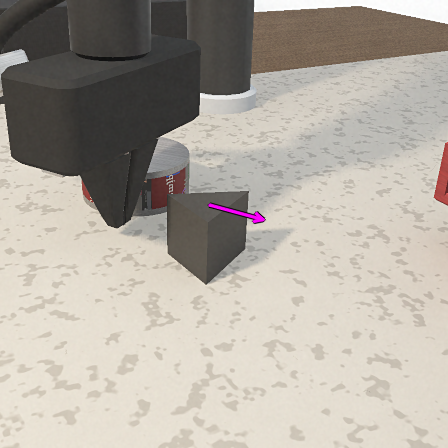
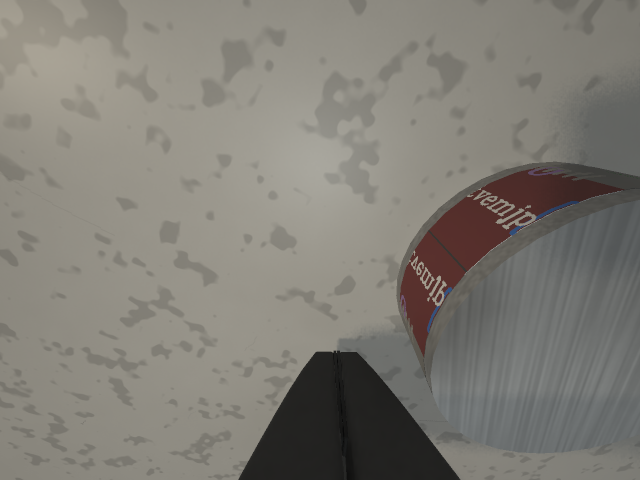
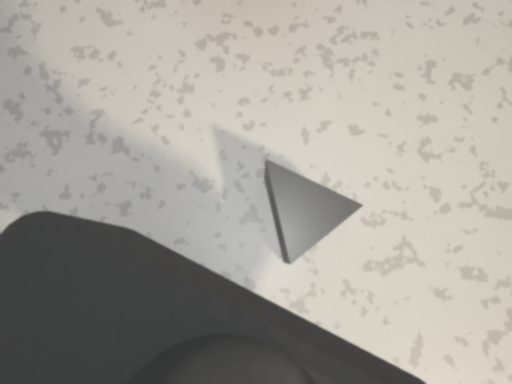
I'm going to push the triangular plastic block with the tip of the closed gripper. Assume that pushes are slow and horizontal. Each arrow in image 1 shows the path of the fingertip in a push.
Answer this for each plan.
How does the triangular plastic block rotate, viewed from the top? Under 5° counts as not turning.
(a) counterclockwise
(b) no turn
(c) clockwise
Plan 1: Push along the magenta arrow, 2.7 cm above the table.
c
